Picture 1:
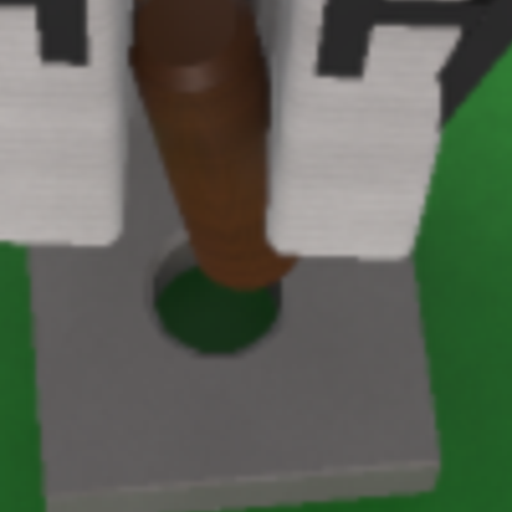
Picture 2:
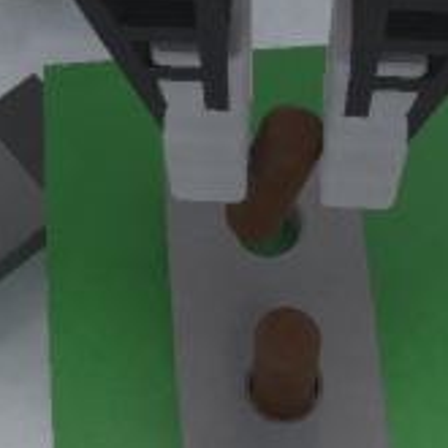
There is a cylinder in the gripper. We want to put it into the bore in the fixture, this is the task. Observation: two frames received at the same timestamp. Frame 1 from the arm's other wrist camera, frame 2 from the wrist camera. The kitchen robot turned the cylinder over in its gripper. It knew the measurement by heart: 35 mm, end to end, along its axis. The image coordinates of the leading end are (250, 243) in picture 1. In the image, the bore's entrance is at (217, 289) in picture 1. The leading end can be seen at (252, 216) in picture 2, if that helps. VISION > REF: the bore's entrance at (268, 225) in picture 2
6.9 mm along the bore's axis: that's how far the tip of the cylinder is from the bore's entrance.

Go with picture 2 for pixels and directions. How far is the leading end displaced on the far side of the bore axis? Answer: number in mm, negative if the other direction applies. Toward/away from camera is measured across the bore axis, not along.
-1.3
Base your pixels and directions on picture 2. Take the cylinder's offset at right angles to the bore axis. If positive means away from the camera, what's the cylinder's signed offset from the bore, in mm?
-1.3 mm
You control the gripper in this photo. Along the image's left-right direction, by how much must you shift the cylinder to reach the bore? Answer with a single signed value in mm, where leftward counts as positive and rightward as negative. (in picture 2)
-2.5 mm
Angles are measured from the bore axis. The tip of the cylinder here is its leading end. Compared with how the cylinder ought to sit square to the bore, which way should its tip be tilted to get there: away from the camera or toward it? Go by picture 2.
Toward it
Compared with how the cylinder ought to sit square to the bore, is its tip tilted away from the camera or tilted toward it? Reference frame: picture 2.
Away from the camera
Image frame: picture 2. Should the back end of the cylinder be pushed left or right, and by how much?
Left, 10°
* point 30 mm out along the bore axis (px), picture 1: (228, 133)
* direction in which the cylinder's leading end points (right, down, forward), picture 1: [0.10, 0.47, 0.88]
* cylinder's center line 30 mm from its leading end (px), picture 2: (288, 144)
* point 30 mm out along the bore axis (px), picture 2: (269, 146)
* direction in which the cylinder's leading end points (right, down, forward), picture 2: [-0.23, 0.37, 0.90]
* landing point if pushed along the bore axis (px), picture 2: (252, 232)
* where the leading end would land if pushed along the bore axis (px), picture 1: (247, 275)
